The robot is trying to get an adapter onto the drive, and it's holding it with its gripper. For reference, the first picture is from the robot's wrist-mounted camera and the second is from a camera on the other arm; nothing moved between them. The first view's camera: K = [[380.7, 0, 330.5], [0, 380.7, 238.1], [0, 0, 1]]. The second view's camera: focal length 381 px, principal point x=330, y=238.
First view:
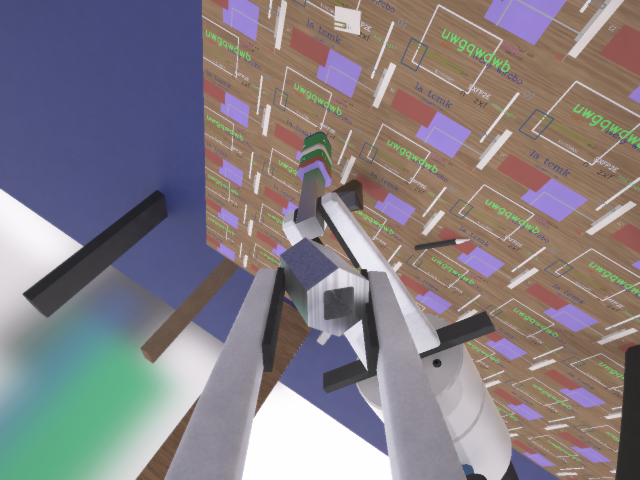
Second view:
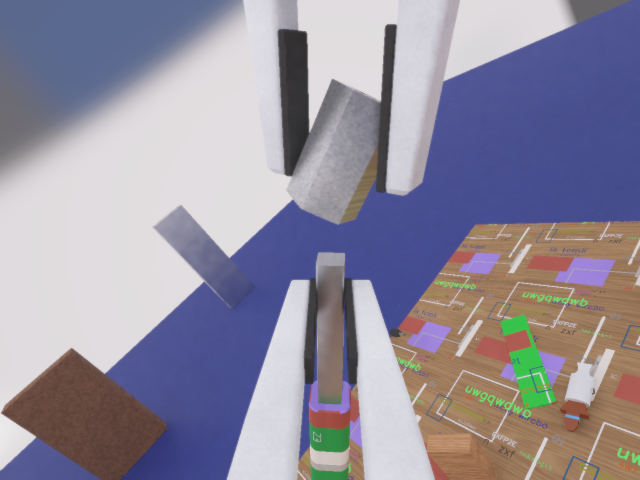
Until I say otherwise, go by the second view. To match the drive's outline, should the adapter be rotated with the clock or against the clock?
against
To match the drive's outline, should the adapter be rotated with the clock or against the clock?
against
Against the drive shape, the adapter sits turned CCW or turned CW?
CW
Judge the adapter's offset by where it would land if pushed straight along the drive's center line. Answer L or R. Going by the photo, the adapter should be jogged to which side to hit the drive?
R
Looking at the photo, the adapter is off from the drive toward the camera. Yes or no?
Yes
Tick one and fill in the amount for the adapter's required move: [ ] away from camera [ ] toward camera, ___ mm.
Away from camera, 4.0 mm
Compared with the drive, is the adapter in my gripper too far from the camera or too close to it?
It's too close to the camera.
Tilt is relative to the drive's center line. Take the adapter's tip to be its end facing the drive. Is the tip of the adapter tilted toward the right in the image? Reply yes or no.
no
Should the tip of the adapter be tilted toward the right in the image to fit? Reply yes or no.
yes
